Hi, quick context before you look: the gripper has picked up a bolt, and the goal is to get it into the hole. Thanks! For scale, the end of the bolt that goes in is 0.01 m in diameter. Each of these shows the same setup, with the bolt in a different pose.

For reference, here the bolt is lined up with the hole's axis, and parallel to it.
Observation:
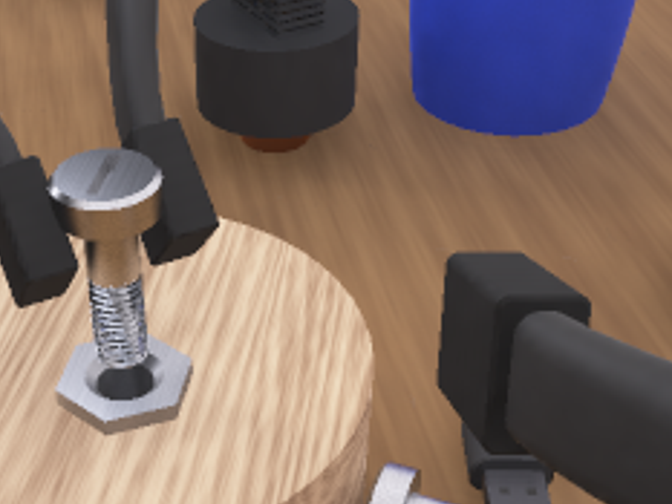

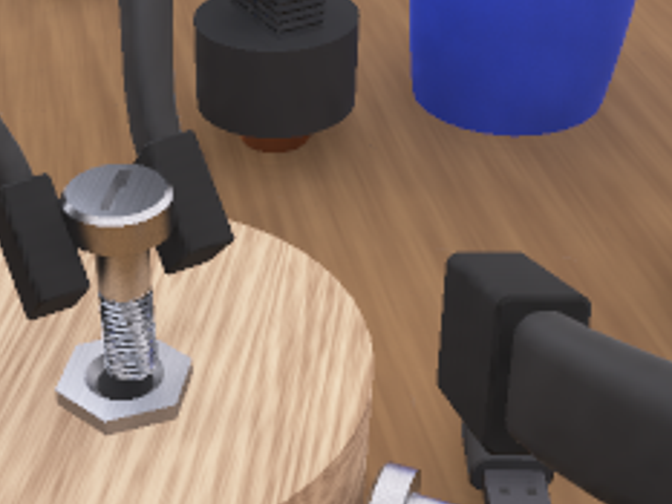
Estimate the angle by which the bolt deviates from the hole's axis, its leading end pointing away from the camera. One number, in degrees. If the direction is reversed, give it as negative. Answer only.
0.0
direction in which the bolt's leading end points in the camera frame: [0.06, 0.76, 0.65]

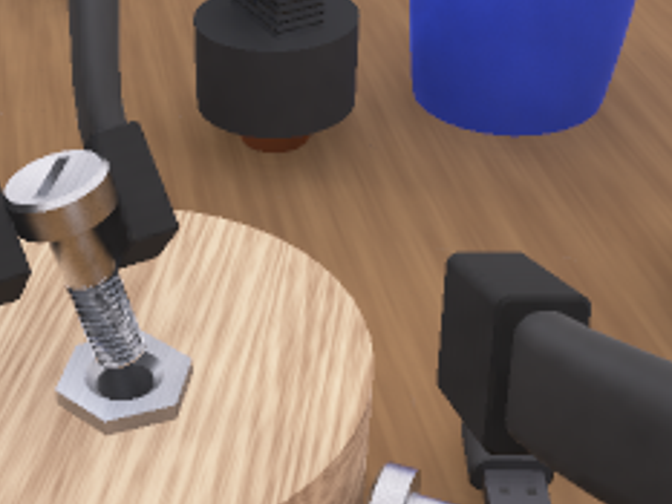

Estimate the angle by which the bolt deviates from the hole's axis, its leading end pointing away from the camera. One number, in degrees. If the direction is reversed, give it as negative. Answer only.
-4.1
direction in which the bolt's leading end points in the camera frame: [0.28, 0.76, 0.58]

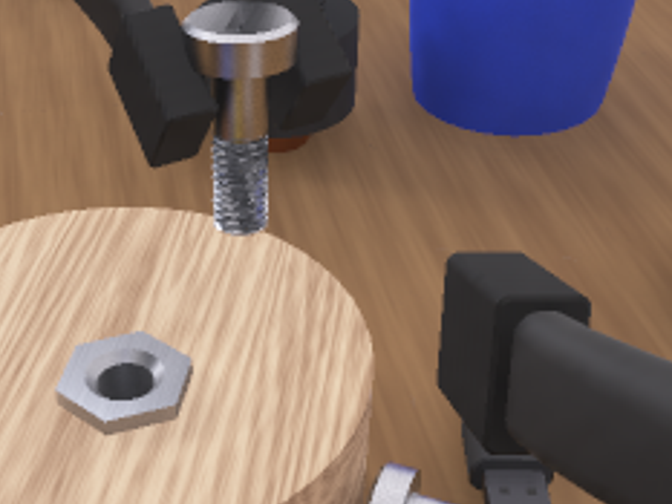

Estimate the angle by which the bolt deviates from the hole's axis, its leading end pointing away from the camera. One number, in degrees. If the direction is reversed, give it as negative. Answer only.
-5.2
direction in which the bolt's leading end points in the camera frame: [0.04, 0.82, 0.57]

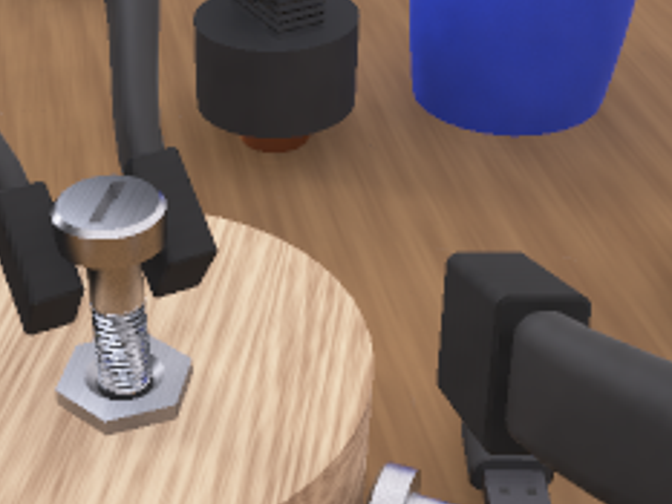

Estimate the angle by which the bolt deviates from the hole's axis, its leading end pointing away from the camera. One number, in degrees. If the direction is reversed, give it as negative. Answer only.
0.0
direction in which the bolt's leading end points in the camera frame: [0.06, 0.76, 0.65]

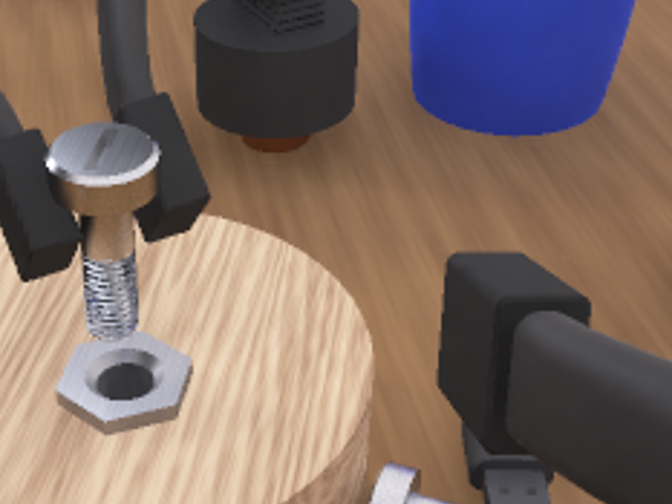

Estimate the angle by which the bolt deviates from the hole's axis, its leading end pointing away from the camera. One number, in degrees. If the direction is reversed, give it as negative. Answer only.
2.2
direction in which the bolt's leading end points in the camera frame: [0.02, 0.74, 0.67]

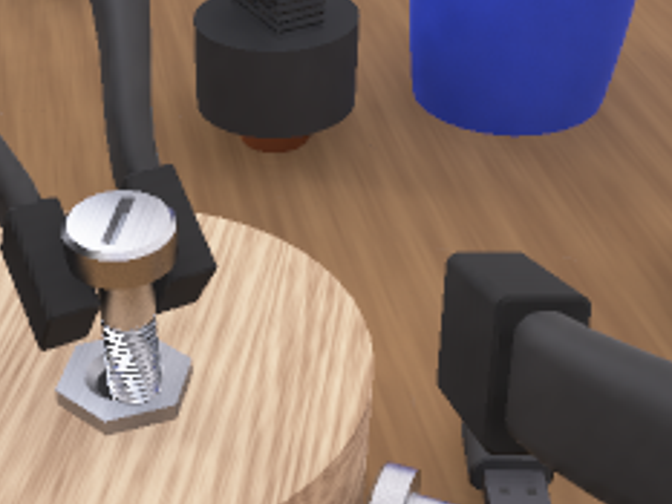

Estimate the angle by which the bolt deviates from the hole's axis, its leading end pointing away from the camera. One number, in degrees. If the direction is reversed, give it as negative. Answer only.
3.0
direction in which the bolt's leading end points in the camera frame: [0.06, 0.73, 0.69]

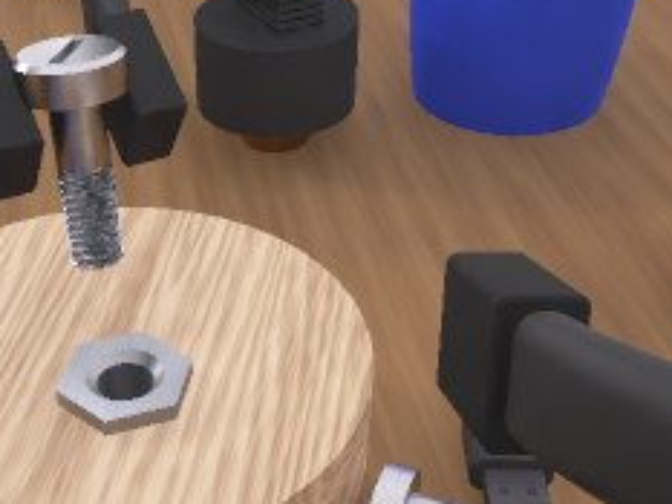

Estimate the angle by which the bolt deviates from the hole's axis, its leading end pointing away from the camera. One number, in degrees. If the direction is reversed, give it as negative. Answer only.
-9.0
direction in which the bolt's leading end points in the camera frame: [0.10, 0.85, 0.52]
